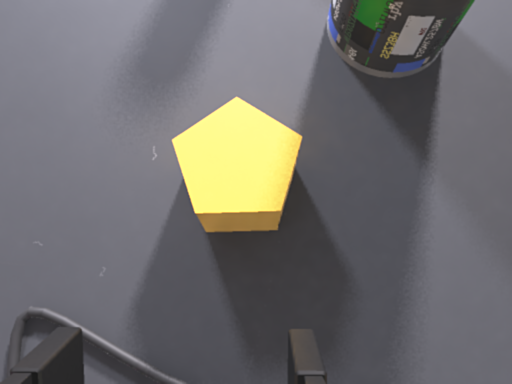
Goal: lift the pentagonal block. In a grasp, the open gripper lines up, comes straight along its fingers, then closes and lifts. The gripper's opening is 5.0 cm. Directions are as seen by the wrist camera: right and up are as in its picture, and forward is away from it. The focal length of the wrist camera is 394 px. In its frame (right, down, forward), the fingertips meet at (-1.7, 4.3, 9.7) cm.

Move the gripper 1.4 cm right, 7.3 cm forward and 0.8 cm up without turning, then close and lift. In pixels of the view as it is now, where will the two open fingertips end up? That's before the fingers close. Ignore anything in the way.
(191, 271) and (306, 272)

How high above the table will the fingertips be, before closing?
1.0 cm

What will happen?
The fingers miss it, and close on air.

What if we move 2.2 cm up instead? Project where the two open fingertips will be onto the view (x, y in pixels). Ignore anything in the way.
(84, 273) and (287, 275)

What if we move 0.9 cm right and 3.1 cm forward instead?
(153, 322) and (306, 323)
